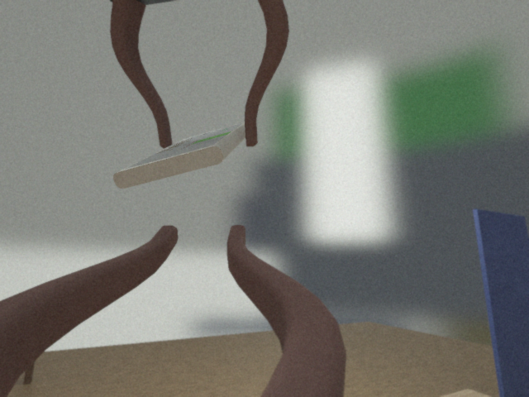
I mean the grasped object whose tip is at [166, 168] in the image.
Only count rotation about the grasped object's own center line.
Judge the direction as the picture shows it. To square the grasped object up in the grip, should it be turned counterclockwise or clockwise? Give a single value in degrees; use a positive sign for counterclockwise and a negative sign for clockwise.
-11.9
